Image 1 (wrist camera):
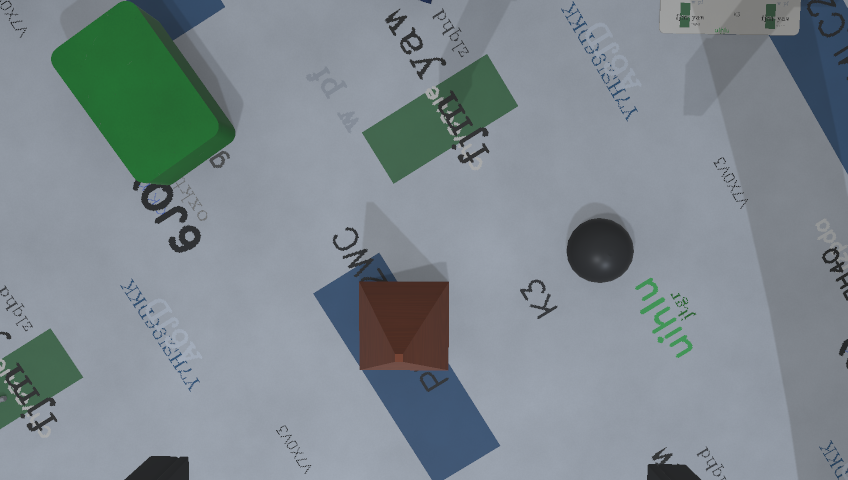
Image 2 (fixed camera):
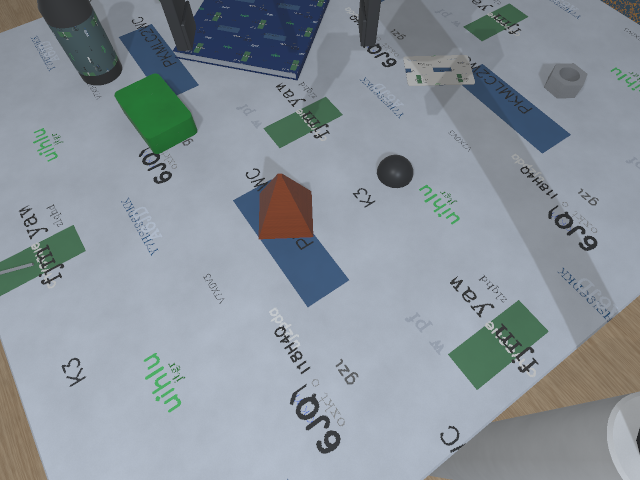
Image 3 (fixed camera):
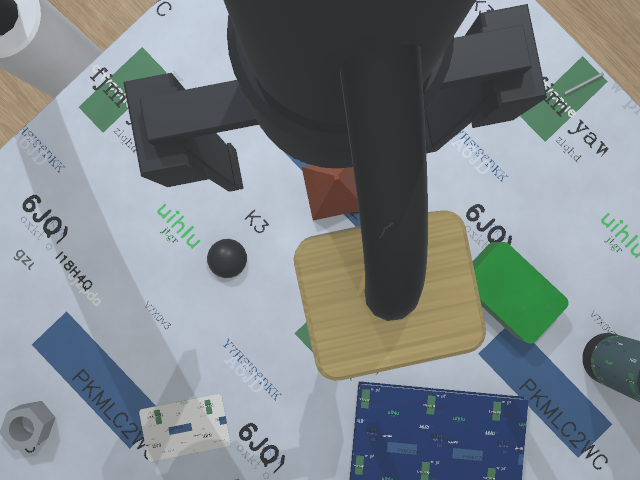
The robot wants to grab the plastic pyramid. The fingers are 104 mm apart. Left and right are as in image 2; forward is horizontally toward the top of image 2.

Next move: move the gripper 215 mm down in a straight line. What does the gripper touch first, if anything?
The table
